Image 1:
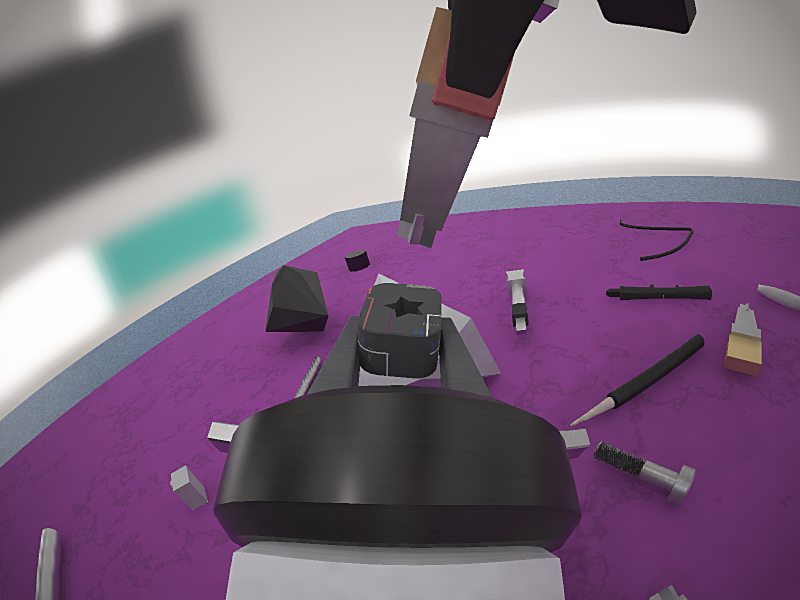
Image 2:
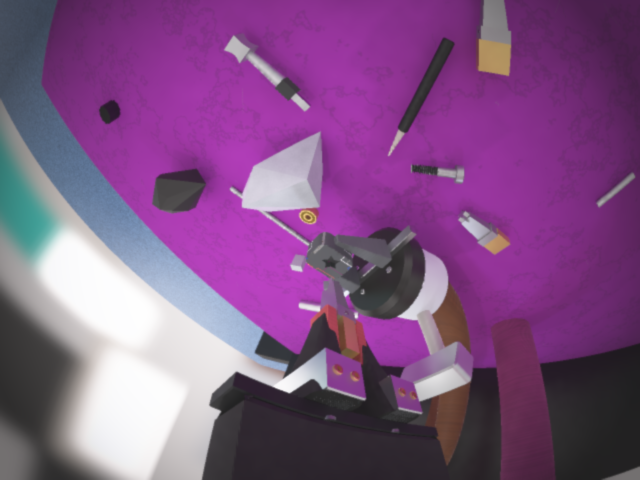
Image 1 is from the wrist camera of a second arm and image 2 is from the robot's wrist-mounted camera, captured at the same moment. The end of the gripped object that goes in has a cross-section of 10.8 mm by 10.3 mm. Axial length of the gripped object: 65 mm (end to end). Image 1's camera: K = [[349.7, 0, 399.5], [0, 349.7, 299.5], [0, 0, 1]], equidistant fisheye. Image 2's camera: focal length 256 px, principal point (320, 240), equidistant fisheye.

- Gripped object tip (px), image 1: (416, 240)
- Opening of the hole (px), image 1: (405, 306)
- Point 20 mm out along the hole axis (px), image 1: (408, 247)
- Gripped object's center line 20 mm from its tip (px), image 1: (434, 173)
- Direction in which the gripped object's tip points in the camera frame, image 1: [-0.24, 0.85, 0.47]
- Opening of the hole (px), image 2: (330, 262)
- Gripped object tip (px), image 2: (331, 283)
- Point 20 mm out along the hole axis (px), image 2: (329, 282)
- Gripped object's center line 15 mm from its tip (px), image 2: (332, 297)
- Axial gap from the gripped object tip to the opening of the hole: 22.4 mm
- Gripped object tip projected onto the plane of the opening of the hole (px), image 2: (332, 261)
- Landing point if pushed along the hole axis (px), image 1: (412, 307)
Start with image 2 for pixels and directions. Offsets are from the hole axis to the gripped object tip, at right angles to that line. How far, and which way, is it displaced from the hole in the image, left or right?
1.5 mm right
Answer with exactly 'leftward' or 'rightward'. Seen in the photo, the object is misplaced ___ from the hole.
rightward
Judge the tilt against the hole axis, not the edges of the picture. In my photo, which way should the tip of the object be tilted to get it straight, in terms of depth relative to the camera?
Toward the camera
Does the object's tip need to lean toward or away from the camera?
It needs to lean toward the camera.
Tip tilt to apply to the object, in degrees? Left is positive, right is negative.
-5.8°
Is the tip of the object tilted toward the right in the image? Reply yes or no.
no
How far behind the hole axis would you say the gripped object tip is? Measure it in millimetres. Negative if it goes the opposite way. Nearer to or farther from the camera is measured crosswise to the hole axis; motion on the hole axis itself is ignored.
-1.6
